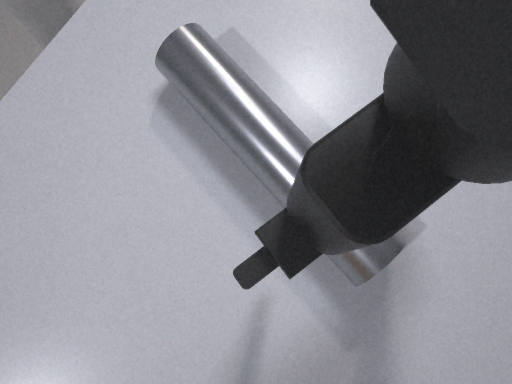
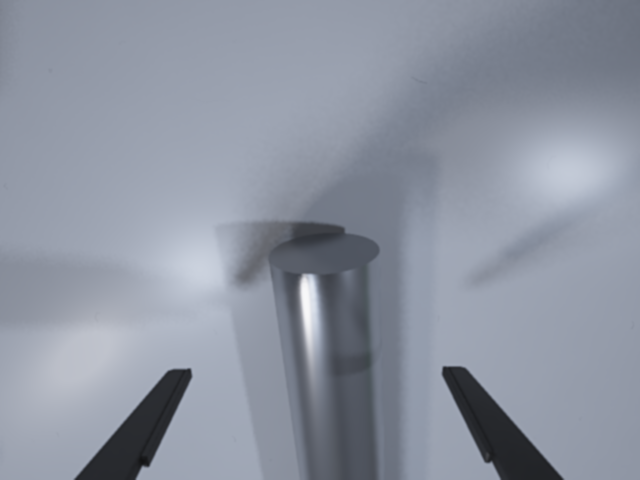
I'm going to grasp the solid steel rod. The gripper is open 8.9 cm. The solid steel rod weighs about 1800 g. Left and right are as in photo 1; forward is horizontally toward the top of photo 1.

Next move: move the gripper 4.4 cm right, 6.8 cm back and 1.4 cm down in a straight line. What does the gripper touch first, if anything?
Nothing
